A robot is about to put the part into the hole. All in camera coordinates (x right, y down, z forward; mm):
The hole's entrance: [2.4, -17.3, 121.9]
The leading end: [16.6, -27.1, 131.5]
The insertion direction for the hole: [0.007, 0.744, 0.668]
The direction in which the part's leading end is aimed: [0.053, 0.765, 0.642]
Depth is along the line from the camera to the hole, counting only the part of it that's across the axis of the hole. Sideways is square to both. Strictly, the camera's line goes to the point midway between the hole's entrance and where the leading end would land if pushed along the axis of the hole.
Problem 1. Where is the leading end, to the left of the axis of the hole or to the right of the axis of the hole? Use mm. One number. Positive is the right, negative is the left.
13.0
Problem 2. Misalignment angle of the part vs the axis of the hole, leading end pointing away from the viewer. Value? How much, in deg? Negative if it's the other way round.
-2
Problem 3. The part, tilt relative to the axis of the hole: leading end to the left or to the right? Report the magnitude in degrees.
right, 3°
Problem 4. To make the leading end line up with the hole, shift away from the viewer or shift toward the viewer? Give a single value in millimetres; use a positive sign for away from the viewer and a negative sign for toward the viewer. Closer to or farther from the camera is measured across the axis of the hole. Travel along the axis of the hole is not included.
-14.8
